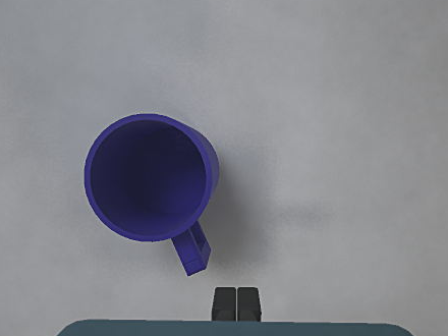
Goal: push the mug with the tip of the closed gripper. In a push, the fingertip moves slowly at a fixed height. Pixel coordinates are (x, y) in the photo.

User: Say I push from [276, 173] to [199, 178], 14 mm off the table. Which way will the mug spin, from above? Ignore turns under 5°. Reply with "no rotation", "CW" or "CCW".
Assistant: no rotation
